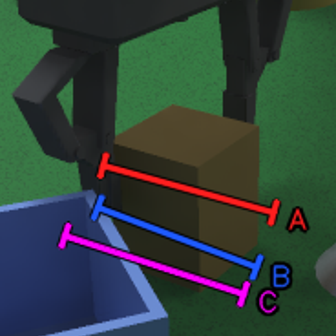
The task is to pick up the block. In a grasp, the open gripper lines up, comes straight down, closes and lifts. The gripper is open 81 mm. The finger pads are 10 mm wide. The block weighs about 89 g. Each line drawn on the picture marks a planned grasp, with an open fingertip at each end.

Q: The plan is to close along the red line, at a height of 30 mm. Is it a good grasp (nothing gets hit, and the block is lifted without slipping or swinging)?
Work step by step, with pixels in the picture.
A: Open fingertips: (103, 165) and (273, 212)
Way in: clear.
The fingers overlap it by 25 mm from their tips.
Width at the pads: 41 mm
Once gripped, the pads press on it head-on.
Weight: about 89 g
Center of mass: (185, 195), 1 mm horizontally from the middle of where it's gripped
The pads can hold that.
Answer: Yes.
